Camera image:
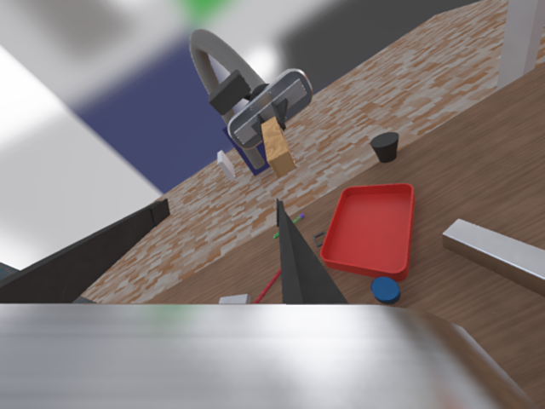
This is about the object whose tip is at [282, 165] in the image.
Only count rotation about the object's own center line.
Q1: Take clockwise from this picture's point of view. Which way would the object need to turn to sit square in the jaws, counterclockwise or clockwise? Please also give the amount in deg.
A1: counterclockwise, 7 degrees
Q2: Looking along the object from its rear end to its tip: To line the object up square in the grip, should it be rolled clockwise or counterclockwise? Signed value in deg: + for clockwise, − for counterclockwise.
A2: 7
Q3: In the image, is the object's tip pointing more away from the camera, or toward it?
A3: toward
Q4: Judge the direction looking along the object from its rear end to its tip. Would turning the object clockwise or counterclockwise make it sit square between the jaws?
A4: clockwise
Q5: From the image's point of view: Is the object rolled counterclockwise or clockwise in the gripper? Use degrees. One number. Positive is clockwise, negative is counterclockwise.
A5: 7
